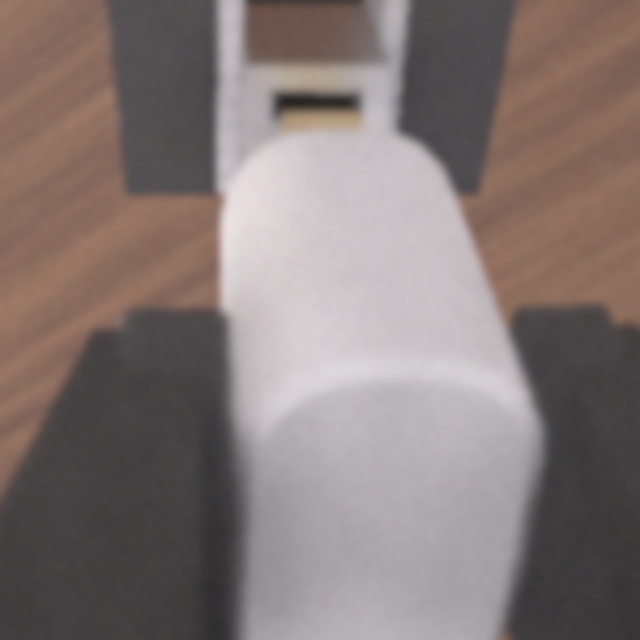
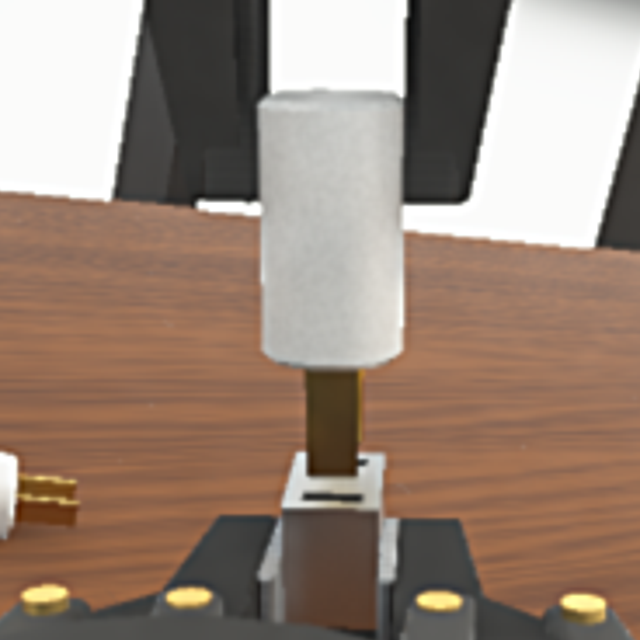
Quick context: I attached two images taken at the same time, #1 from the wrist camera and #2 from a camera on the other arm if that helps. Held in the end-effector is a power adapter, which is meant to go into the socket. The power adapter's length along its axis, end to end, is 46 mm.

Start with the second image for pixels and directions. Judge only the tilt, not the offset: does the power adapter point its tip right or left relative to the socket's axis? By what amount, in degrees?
0°
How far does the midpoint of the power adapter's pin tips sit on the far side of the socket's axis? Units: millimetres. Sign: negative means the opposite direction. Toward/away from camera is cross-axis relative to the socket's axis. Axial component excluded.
0.0
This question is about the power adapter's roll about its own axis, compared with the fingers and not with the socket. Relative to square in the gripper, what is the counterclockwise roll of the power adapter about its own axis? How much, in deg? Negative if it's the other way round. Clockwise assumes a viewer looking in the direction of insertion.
0
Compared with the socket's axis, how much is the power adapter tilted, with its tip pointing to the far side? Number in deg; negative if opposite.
0
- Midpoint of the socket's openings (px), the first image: [314, 175]
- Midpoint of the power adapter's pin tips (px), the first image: [316, 189]
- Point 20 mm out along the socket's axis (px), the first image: [336, 294]
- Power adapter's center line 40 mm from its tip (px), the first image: [372, 491]
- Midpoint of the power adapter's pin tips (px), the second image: [335, 459]
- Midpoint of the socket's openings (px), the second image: [335, 478]
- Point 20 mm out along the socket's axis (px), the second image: [335, 328]
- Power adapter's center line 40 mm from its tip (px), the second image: [334, 142]
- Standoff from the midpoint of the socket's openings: 2.7 mm
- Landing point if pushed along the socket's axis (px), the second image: [335, 478]
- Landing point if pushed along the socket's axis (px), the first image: [314, 175]
